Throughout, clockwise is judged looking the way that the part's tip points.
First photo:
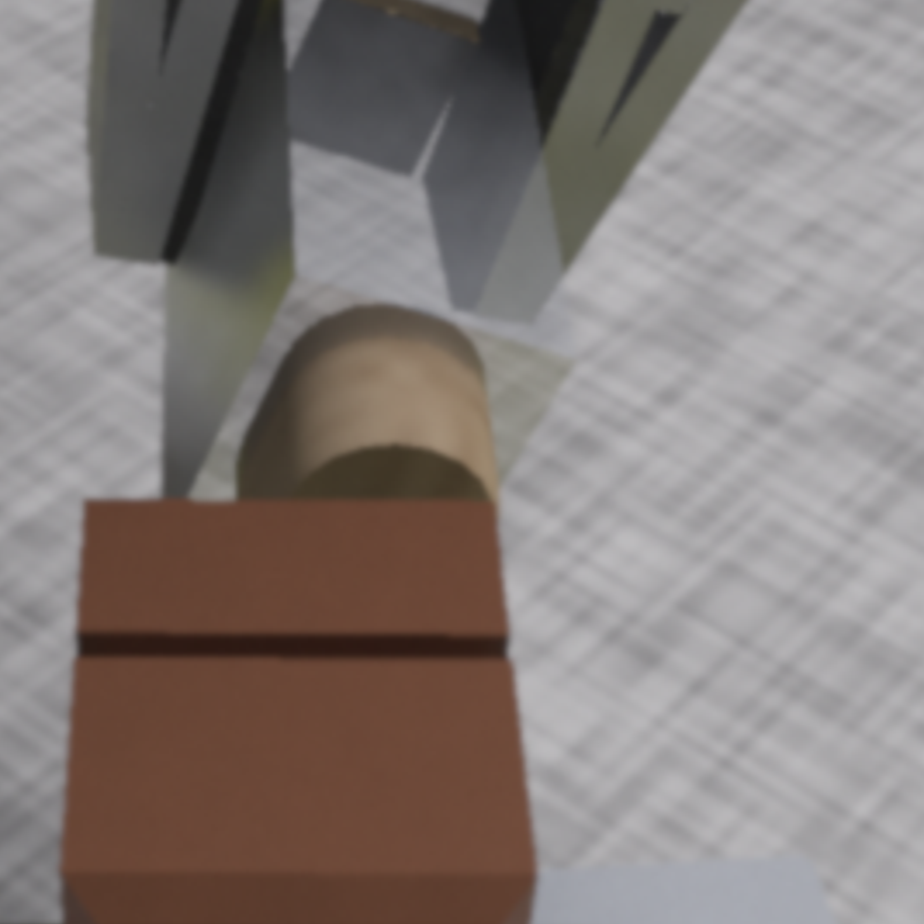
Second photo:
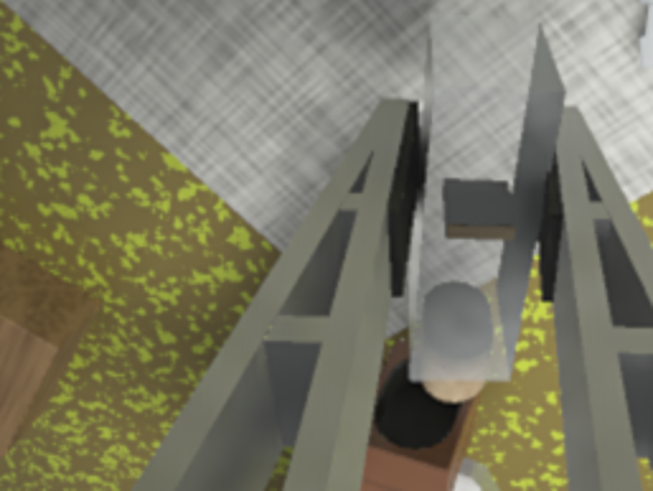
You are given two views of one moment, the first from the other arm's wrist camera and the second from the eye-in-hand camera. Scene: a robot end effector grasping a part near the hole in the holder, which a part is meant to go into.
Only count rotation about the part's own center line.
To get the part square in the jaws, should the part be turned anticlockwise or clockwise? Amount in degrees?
clockwise, 6 degrees

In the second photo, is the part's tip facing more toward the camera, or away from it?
away

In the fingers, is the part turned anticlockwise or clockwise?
anticlockwise
